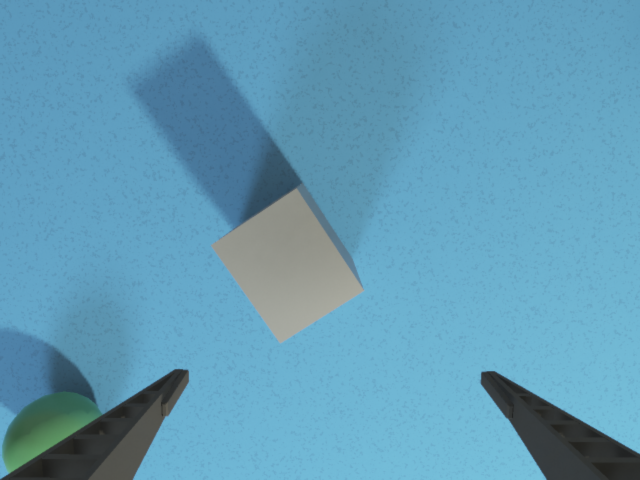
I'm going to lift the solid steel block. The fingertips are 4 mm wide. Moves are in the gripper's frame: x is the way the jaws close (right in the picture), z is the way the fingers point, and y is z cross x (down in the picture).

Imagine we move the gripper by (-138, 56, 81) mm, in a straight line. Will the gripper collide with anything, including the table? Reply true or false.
false

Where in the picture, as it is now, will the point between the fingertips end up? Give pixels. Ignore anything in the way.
(60, 402)
